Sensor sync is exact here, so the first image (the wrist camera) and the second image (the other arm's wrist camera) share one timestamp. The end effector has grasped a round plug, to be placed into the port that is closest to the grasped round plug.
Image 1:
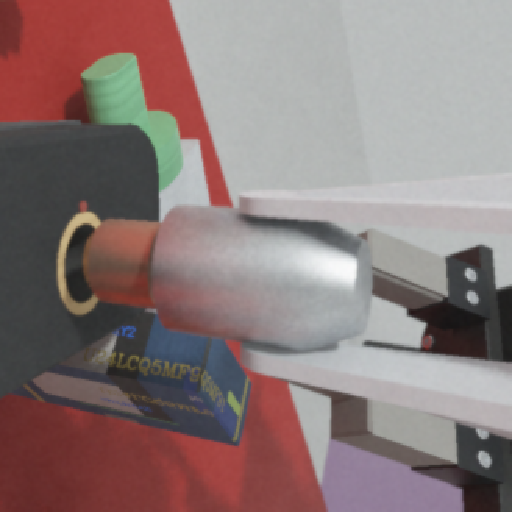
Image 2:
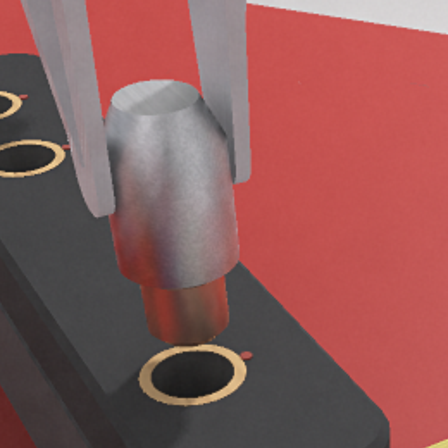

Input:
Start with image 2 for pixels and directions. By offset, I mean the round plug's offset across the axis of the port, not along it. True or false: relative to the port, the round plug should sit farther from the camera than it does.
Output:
False
